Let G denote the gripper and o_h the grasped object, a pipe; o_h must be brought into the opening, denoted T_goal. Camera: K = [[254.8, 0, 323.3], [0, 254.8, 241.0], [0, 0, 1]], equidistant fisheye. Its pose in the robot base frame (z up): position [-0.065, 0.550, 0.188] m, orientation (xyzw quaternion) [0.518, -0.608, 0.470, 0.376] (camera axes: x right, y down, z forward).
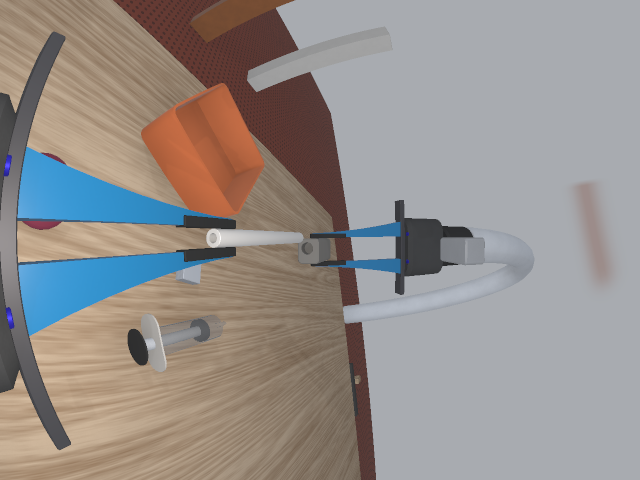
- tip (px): (298, 237)
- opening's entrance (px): (306, 248)
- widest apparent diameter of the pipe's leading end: 10 px
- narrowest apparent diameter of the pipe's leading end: 10 px
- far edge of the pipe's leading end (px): (293, 238)
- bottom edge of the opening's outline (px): (307, 254)
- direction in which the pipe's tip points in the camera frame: [0.25, -0.02, 0.97]
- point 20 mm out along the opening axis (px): (300, 249)
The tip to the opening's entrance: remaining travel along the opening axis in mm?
Hard to tell from this far: probably 0 to 27 mm. A closer look would settle it.
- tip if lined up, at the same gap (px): (302, 249)
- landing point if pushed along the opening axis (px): (302, 237)
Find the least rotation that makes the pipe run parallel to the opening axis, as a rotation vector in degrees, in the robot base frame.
[0, 0, 0]
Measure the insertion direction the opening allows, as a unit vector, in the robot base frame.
[0.00, -1.00, -0.02]
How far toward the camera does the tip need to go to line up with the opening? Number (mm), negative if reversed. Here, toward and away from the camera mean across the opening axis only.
3.6
